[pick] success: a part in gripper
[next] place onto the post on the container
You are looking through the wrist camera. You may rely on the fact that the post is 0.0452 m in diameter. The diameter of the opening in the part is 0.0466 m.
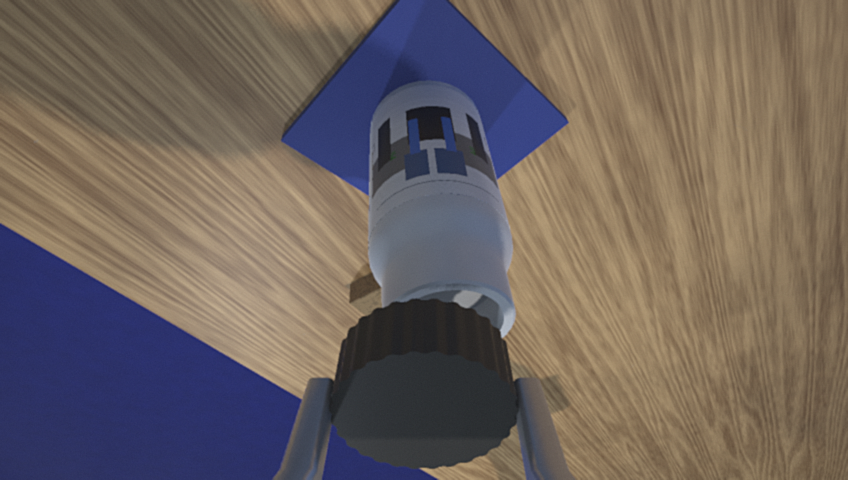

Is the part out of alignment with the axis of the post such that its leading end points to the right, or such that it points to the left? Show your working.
Leading end at [423, 361]
10 mm back along its center line: [423, 388]
If it were straight, that would be at [426, 392]
The difference has a component of 1.8 px to the left
At about 3.49 px/mm, that's 1.8 / 3.49 = 0.5 mm
Its rear end leans asin(0.5 / 10) = 3° that way, so its leading end points to the right
Final answer: Right
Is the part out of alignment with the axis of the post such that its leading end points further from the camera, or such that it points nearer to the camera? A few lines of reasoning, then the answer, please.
Leading end at [423, 361]
10 mm back along its center line: [423, 388]
If it were straight, that would be at [426, 392]
The difference has a component of 3.2 px nearer to the camera
At about 1.68 px/mm, that's 3.2 / 1.68 = 1.9 mm
Its rear end leans asin(1.9 / 10) = 11° that way, so its leading end points further from the camera
Final answer: Further
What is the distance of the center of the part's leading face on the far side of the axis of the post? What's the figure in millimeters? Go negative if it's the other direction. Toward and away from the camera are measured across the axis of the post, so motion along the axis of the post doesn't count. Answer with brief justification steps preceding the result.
Leading end at [423, 361], post at [449, 324]
Gap along the axis ≈ 17.2 mm
Pushed straight on, it lands at [420, 315]
Its miss has a component of 12.2 px nearer to the camera
Scale that way ≈ 1.75 px/mm
Offset = 12.2 / 1.75 = 7.0 mm
Final answer: -7.0
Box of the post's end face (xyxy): [384, 283, 513, 358]
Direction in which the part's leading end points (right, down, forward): [0.00, -0.57, 0.82]
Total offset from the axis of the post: 11.5 mm
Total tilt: 12°
